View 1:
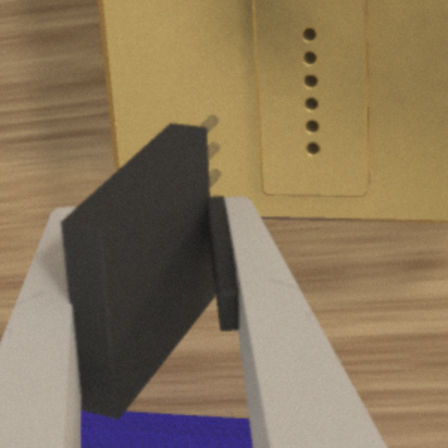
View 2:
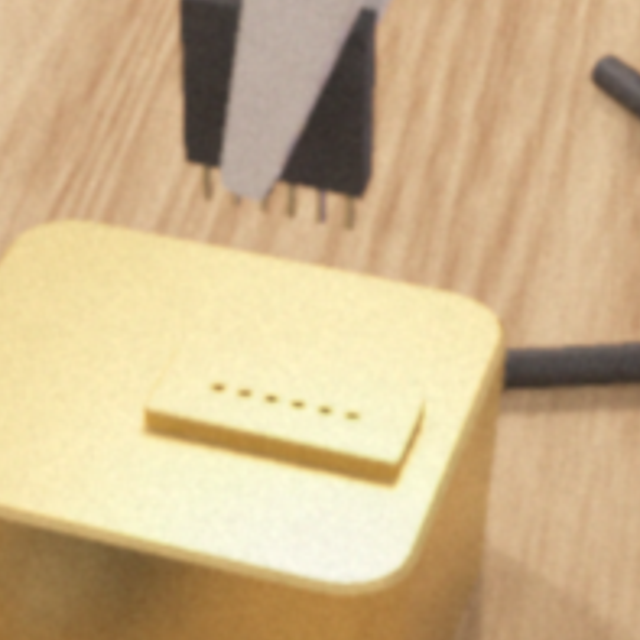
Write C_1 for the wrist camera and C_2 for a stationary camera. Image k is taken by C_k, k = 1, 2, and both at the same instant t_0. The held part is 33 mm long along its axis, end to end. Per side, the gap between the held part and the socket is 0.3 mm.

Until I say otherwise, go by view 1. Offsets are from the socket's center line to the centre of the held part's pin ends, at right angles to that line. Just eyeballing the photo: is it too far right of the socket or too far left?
It's too far left.

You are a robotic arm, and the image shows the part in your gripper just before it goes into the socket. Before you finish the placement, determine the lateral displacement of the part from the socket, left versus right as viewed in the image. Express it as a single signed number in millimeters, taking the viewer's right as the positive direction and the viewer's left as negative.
-8.3 mm

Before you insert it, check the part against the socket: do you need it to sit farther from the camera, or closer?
Closer

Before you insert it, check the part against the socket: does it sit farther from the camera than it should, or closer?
Farther

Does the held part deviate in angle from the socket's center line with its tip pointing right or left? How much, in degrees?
Right, 13 degrees

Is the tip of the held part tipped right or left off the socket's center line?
Right

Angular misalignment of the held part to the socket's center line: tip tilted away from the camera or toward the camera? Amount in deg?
Toward, 5 degrees

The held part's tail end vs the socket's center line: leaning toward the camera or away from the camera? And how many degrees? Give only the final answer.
Away, 5 degrees

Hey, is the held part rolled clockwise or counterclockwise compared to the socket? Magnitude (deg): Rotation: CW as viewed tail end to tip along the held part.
Clockwise, 1 degree

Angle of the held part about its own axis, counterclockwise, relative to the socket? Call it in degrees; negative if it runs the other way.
-1
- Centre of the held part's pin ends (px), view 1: (216, 186)
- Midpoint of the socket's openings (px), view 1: (311, 93)
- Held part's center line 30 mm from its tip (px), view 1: (103, 309)
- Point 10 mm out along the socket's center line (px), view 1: (305, 118)
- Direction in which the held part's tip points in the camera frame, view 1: [0.47, -0.39, 0.80]
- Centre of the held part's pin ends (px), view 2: (278, 211)
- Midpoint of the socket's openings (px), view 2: (284, 401)
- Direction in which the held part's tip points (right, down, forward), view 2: [0.11, 0.73, 0.67]
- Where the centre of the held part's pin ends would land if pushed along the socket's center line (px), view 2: (263, 437)
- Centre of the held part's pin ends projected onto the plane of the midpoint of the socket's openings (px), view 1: (251, 91)
